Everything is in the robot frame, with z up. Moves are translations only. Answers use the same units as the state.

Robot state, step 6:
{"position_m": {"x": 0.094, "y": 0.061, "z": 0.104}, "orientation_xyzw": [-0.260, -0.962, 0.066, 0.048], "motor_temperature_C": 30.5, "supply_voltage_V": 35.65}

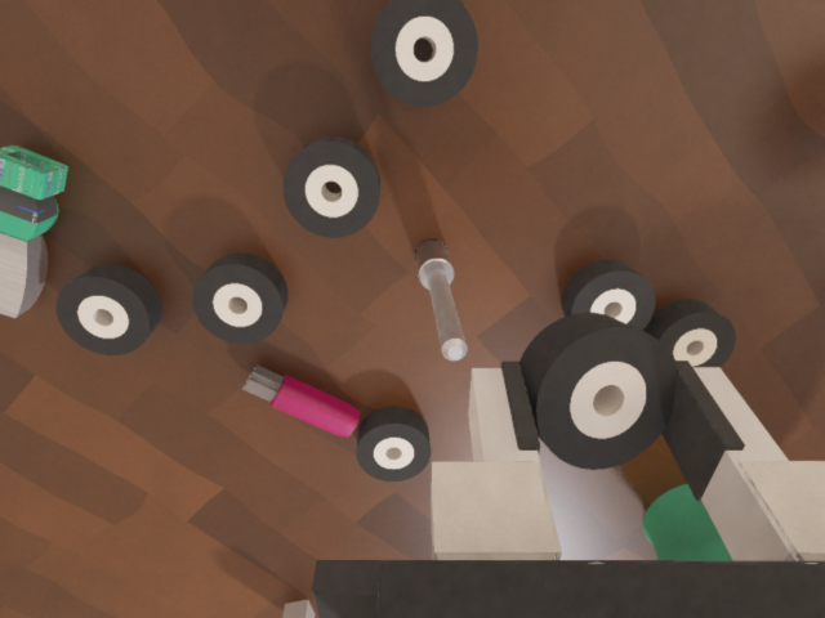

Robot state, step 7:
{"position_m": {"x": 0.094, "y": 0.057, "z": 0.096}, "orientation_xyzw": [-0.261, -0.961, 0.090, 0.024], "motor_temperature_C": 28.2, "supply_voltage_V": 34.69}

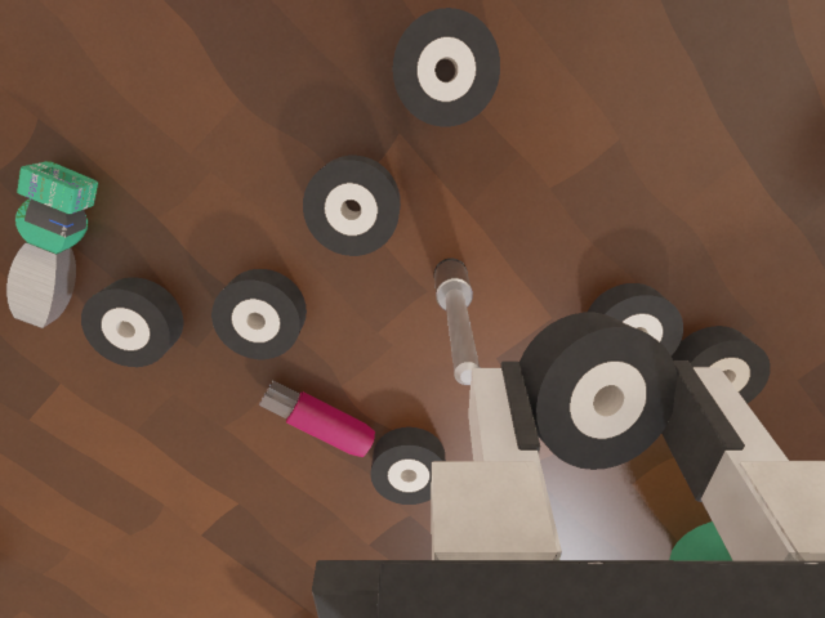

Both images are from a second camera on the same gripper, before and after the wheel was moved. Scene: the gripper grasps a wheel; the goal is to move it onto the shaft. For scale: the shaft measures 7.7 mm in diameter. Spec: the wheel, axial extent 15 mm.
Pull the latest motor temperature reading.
28.2 C

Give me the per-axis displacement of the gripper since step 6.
{"x": 0.000, "y": -0.004, "z": -0.008}

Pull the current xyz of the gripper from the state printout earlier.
{"x": 0.094, "y": 0.057, "z": 0.096}

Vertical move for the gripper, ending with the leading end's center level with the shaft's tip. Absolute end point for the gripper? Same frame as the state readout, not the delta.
{"x": 0.094, "y": 0.057, "z": 0.091}
